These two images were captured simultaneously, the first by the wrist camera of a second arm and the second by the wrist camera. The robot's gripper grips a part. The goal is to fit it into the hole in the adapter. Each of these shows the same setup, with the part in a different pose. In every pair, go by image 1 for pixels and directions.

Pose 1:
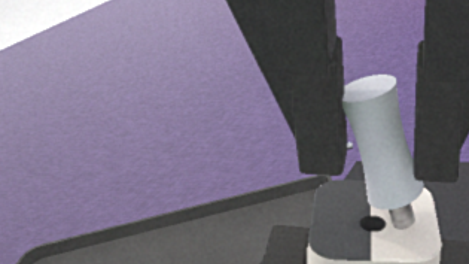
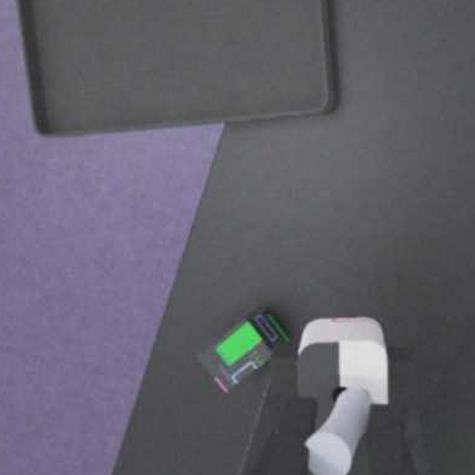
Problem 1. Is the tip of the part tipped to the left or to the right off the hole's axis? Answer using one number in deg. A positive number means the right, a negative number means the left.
+18

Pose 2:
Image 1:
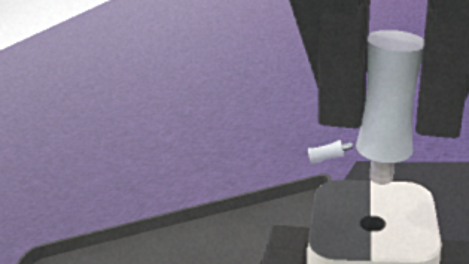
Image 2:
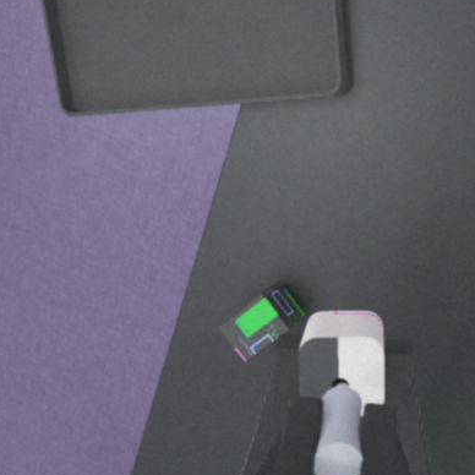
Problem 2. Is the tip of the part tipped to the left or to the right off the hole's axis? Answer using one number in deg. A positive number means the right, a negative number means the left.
-2

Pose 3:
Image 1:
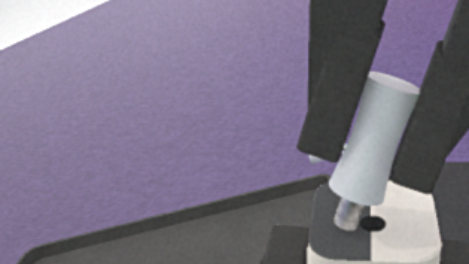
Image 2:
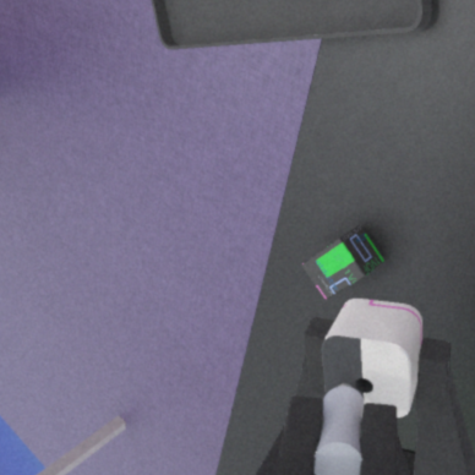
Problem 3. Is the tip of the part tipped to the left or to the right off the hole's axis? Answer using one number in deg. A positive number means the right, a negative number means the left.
-15

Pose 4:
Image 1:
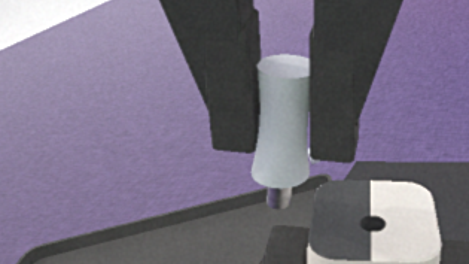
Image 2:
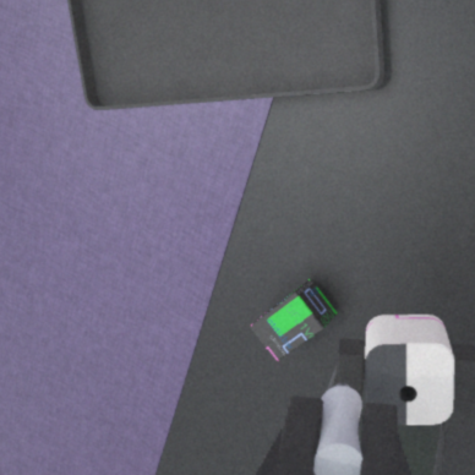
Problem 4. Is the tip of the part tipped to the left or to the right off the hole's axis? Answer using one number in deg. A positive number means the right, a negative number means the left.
-2

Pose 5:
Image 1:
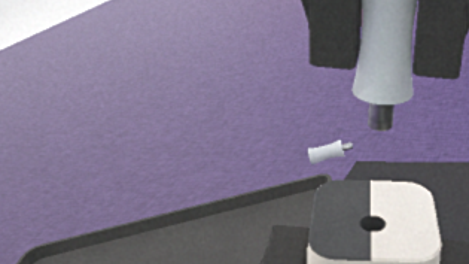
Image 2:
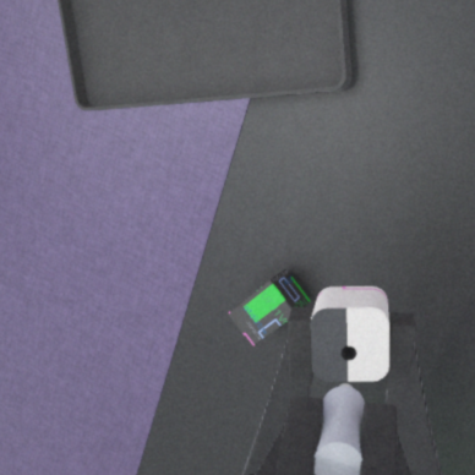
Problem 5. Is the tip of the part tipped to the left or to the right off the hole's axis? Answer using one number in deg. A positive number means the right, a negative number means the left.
0

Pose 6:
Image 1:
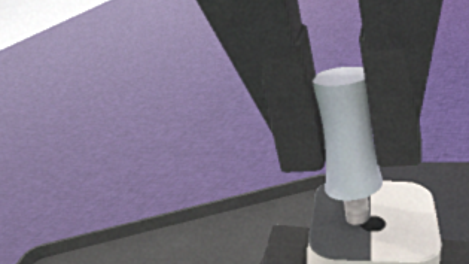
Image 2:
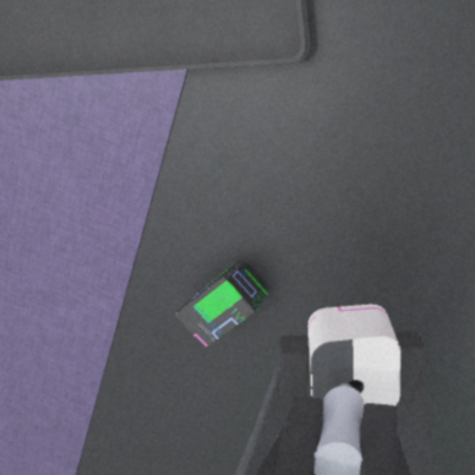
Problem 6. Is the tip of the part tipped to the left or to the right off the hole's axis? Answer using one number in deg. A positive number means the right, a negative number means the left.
+10
